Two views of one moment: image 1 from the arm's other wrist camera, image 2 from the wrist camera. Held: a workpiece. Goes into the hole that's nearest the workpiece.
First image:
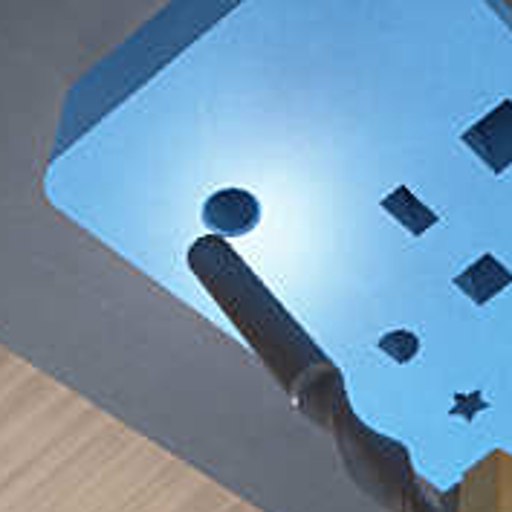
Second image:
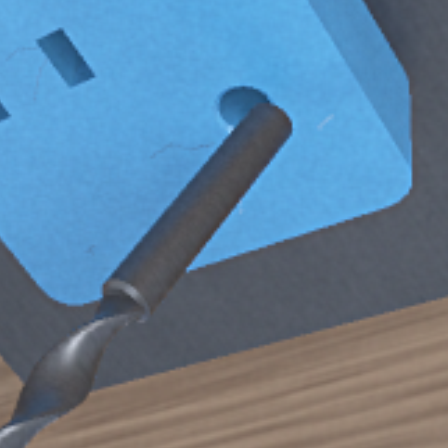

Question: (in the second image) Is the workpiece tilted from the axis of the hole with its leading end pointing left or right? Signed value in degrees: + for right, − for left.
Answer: 20.2

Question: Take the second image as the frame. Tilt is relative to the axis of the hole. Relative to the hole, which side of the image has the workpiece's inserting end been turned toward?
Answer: Right

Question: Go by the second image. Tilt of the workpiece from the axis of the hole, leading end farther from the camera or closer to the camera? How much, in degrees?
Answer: closer, 5.3°

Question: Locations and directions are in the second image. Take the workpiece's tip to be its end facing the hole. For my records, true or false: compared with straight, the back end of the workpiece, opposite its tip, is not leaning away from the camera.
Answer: False

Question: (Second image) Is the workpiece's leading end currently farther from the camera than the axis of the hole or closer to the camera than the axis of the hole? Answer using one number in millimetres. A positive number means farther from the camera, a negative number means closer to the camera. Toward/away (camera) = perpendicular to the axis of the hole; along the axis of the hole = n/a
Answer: -2.4

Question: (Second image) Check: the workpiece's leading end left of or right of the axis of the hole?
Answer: right

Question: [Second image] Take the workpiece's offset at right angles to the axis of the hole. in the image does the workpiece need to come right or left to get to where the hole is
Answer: left
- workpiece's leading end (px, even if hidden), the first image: (206, 252)
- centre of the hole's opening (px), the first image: (231, 212)
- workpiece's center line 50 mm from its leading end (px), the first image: (402, 490)
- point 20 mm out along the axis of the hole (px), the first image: (234, 312)
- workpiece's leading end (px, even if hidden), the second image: (272, 119)
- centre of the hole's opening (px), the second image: (244, 111)
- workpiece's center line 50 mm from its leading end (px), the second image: (16, 435)
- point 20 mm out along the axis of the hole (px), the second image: (224, 218)
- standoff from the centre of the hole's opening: 4.3 mm
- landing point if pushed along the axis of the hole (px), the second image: (275, 98)
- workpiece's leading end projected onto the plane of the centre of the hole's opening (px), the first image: (206, 232)
